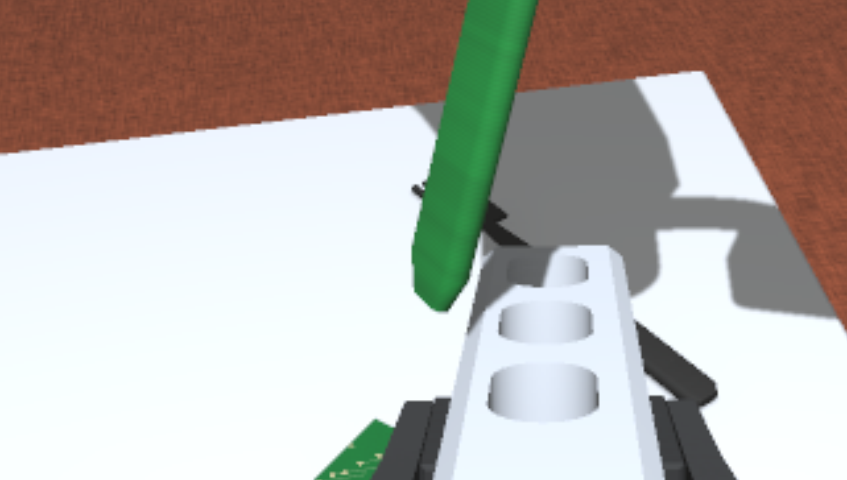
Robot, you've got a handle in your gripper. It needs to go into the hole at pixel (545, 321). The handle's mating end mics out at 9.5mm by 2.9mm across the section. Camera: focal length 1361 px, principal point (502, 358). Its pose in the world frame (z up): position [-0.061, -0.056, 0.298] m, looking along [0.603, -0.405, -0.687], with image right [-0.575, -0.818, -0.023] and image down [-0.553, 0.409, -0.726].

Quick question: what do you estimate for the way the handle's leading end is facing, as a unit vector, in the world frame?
[-0.14, 0.42, -0.90]
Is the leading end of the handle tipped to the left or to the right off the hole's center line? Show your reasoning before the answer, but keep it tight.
Leading end at (430, 301)
20 mm back along its center line: (477, 106)
If it were straight, that would be at (424, 97)
The difference has a component of 53.1 px to the right
At about 10.6 px/mm, that's 53.1 / 10.6 = 5.0 mm
Its tail end leans asin(5.0 / 20) = 14° that way, so its leading end points to the left
Answer: left
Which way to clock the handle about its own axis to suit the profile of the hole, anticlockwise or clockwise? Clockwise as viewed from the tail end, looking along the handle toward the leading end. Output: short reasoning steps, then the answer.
Across its leading end, its midline runs from (423, 301) to (438, 301)
Matched to the hole, that would run from (422, 299) to (439, 303)
So it's rolled about 31° anticlockwise
Answer: clockwise
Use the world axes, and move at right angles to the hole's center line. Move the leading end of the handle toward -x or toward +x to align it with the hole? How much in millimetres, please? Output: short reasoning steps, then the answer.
Move to the right ≈ 11.5 mm, along [-0.56, -0.83, -0.02]
Move away from the viewer ≈ 1.6 mm, along [0.75, -0.50, -0.43]
x: 11.5 × -0.56 + 1.6 × 0.75 = -5.2 mm
Answer: -x, 5.2 mm
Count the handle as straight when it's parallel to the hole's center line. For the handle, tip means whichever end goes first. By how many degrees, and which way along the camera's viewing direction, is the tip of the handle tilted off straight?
5° away from the camera
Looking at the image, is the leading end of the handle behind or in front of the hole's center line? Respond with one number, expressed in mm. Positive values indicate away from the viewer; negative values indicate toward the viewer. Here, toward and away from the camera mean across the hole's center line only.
-1.6
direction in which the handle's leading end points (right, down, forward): [-0.24, 0.90, 0.36]
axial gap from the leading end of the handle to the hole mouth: 2.8 mm
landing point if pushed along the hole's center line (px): (431, 327)
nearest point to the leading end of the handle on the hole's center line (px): (545, 294)
